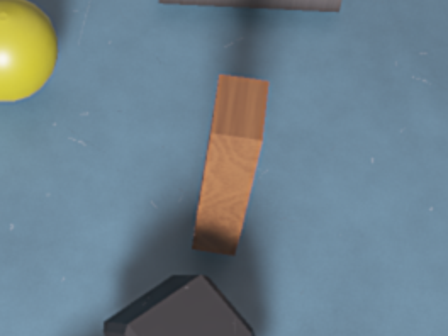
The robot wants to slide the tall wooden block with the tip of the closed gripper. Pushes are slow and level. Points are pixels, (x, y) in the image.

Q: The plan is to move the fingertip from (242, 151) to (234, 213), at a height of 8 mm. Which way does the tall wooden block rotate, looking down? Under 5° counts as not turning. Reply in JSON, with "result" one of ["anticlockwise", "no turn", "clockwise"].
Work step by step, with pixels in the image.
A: In the image, it goes mostly down.
The center of mass is at (227, 171). Projected to the push's height, it's at (218, 217).
The push's line passes right of the center of mass.
Pushing down, right of the center of mass, turns it clockwise.
Answer: {"result": "clockwise"}
